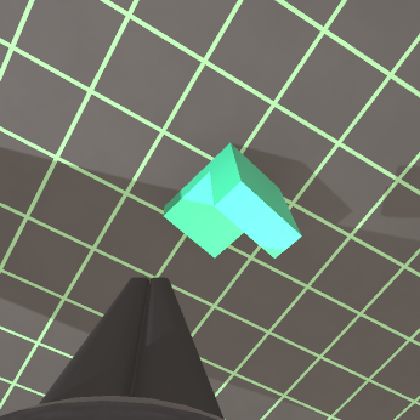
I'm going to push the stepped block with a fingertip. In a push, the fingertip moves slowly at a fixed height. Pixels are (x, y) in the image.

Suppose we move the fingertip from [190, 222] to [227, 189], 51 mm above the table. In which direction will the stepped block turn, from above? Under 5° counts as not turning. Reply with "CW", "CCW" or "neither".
CW
